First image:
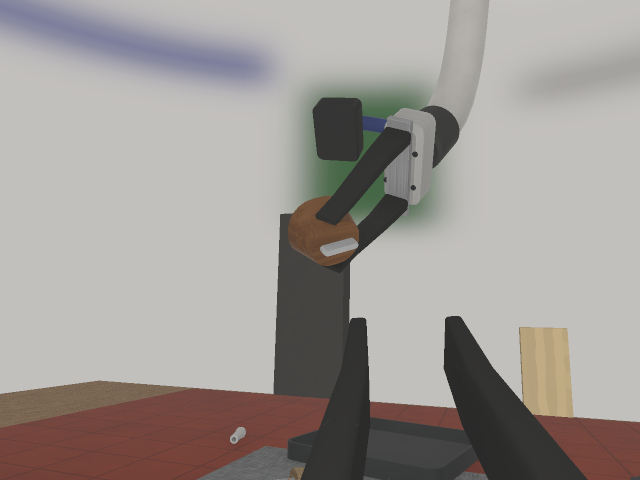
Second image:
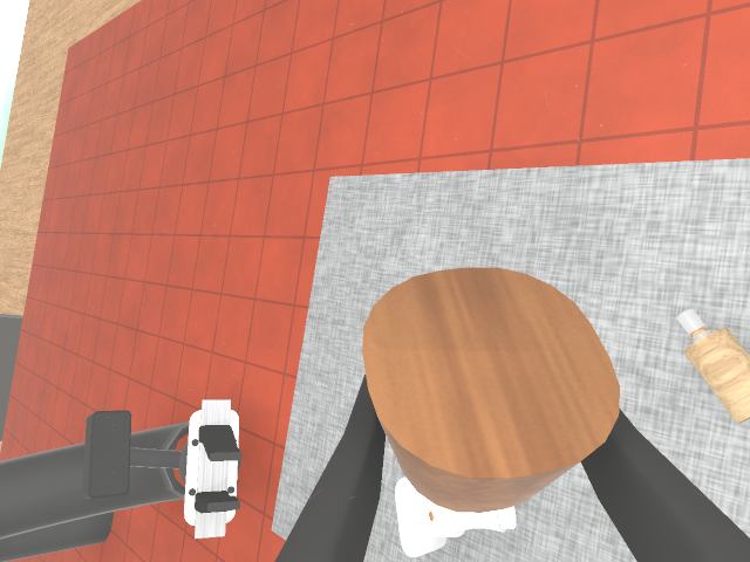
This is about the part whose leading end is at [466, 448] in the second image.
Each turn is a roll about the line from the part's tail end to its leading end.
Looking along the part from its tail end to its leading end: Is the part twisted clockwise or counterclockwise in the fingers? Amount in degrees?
counterclockwise, 10.1°
